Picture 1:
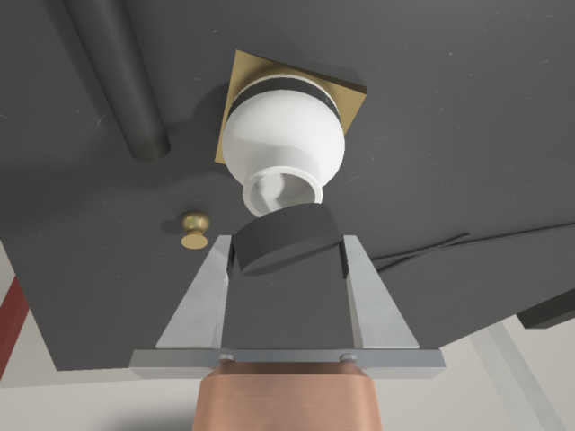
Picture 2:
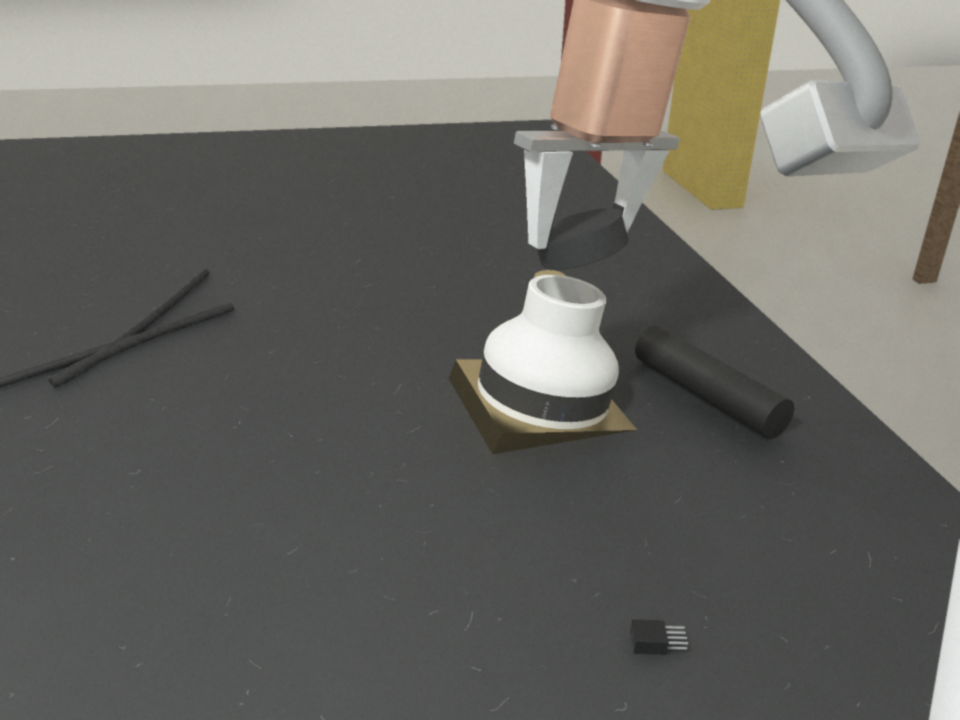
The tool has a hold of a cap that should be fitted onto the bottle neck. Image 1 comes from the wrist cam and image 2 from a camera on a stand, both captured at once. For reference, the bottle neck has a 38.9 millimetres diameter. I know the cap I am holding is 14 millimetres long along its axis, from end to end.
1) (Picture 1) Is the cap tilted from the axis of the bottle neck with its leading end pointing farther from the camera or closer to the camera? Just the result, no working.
closer
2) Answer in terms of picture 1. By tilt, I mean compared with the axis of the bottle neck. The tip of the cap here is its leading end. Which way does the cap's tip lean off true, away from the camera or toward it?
Toward
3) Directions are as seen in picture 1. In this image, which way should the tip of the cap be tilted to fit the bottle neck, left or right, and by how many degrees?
Right, 19 degrees
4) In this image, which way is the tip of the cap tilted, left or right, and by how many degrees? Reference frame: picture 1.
Left, 19 degrees
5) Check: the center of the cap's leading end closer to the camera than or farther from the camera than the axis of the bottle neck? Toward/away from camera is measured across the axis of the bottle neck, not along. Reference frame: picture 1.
closer
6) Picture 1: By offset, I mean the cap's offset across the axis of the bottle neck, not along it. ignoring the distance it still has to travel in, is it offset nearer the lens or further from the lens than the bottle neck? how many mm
nearer the lens, 5.0 mm
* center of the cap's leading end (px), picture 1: (282, 227)
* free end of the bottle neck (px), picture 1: (282, 198)
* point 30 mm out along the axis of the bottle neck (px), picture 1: (281, 248)
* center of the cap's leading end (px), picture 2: (584, 251)
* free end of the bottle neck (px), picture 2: (567, 290)
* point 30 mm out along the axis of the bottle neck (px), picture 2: (581, 233)
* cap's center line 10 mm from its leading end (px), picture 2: (579, 232)
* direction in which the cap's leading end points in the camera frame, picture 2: [0.30, 0.89, 0.35]
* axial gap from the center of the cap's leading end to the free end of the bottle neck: 22.3 mm
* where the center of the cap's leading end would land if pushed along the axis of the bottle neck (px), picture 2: (574, 294)
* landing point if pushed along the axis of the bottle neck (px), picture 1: (282, 191)
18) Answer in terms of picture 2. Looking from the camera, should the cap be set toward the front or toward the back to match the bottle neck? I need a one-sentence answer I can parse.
It should be set toward the back.
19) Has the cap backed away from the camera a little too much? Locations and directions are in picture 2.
No
